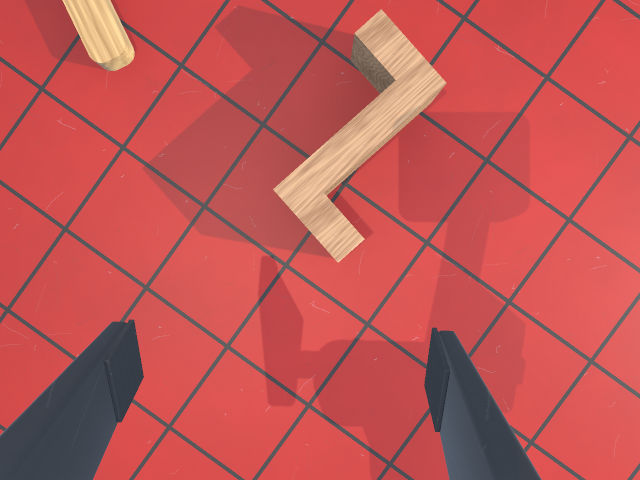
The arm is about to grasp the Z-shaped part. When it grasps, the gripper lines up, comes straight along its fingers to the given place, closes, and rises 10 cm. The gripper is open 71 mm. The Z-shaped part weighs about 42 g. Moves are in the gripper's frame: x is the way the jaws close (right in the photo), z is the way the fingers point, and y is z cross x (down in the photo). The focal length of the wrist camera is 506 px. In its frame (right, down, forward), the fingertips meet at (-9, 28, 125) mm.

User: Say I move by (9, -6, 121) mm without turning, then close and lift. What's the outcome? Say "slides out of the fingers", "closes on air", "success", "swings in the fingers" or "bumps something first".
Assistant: success

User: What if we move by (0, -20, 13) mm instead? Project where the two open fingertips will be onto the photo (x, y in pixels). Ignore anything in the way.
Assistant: (147, 253) and (427, 260)

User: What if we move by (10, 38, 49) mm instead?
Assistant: (225, 350) and (420, 356)

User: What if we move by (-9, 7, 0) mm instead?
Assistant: (108, 369) and (389, 377)
